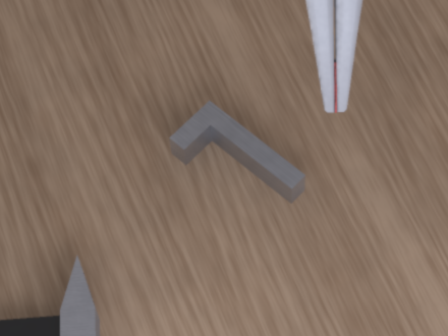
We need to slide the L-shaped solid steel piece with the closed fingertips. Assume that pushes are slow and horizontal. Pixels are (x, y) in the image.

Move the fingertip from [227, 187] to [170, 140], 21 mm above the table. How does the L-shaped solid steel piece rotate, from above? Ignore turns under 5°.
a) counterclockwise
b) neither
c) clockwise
c
